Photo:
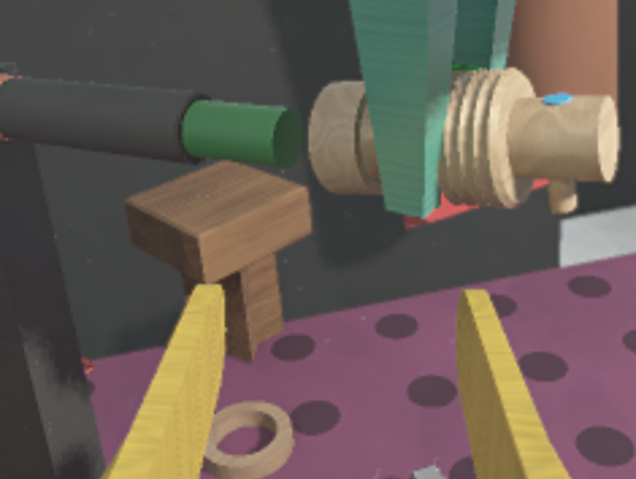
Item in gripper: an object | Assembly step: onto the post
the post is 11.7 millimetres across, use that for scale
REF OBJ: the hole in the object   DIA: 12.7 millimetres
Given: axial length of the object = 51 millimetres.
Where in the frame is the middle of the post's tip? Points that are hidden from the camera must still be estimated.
(288, 138)
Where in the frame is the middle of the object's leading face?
(337, 137)
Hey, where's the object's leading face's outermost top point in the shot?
(339, 82)
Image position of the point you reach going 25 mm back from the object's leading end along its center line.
(458, 138)
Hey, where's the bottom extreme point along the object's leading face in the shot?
(336, 193)
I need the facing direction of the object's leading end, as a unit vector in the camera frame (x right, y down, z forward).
[-0.85, 0.00, 0.52]
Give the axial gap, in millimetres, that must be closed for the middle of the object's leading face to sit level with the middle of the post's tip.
8 mm
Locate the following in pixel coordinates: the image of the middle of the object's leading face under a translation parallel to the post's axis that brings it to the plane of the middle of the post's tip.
(302, 133)
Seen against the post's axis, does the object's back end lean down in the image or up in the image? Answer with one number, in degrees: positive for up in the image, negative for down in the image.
5
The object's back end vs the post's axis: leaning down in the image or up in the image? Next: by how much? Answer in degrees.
5 degrees up
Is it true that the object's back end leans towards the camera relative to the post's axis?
Yes
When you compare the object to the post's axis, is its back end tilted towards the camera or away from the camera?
Towards
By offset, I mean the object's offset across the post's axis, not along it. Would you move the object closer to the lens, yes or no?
Yes
